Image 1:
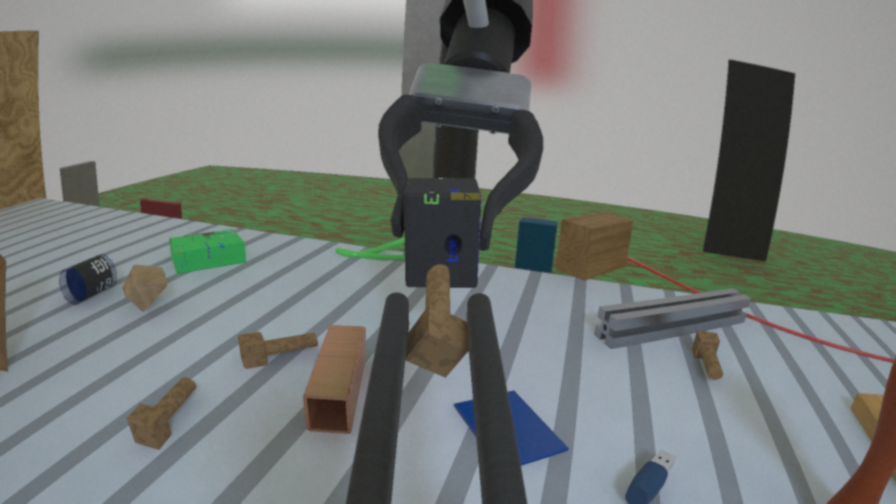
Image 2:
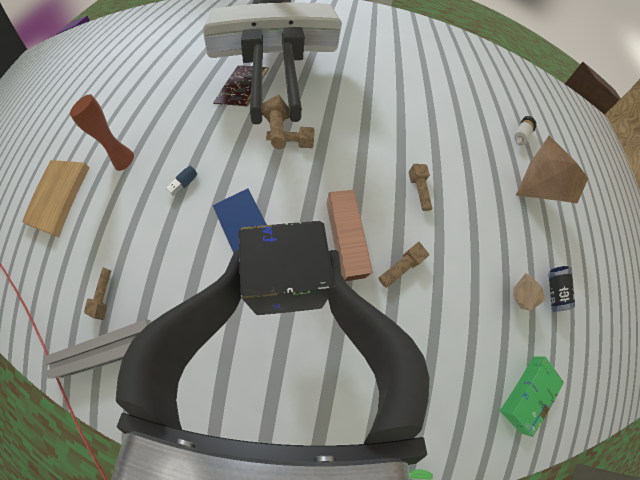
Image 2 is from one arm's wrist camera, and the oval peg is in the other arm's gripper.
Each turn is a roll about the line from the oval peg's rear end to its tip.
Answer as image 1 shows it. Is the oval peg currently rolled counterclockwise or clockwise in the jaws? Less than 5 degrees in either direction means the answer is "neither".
Clockwise
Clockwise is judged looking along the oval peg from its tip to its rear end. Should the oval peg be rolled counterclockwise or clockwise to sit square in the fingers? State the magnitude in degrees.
Clockwise, 31 degrees
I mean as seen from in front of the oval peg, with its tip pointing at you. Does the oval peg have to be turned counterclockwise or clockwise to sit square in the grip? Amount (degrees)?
Clockwise, 31 degrees
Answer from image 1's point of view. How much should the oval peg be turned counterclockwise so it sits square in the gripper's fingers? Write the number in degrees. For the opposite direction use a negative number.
31
